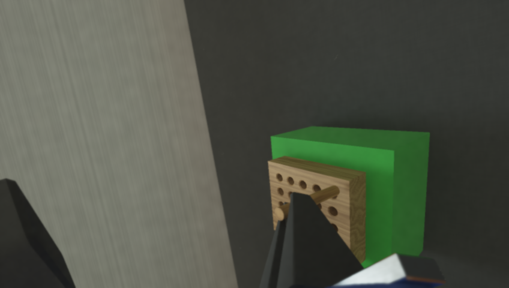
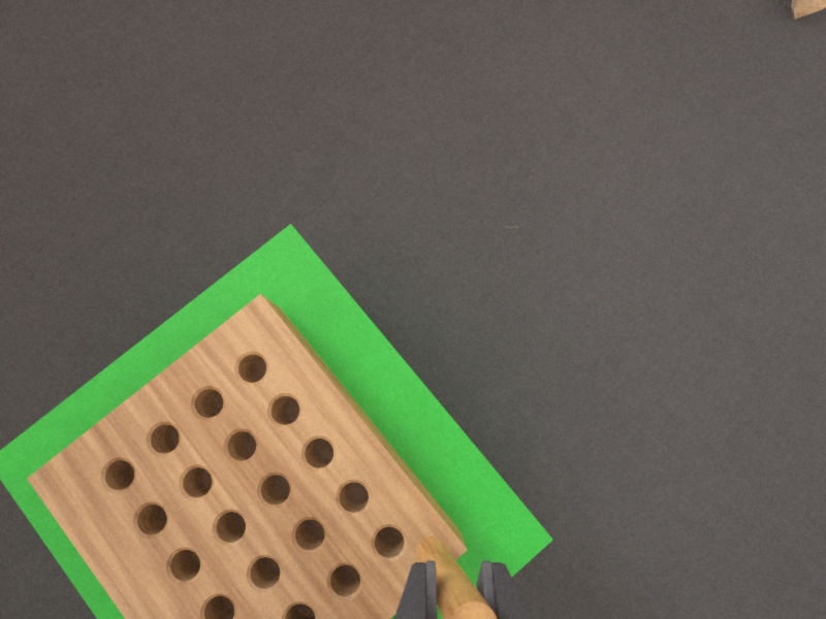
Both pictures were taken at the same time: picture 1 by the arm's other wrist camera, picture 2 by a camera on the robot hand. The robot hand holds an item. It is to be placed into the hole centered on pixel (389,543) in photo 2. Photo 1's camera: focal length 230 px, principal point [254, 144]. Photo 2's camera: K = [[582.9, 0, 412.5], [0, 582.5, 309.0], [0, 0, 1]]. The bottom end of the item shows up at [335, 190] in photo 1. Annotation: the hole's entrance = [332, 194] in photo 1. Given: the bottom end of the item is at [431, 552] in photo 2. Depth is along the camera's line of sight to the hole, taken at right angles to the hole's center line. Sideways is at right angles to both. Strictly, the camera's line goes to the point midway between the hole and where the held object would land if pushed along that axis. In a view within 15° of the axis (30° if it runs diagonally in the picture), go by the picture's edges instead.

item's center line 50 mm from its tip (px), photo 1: [281, 213]
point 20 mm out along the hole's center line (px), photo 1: [314, 204]
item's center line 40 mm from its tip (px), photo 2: [460, 603]
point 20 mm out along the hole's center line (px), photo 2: [385, 566]
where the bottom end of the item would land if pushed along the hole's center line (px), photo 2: [430, 545]
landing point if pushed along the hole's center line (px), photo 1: [340, 187]
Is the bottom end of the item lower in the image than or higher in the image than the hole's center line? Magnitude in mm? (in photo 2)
lower, 0.6 mm
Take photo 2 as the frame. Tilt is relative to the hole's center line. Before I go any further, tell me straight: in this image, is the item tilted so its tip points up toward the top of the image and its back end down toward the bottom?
No
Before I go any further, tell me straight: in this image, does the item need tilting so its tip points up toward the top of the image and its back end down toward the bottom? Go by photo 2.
Yes
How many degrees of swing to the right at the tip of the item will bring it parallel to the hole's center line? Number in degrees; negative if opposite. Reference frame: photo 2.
5
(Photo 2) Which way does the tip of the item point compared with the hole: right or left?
Left
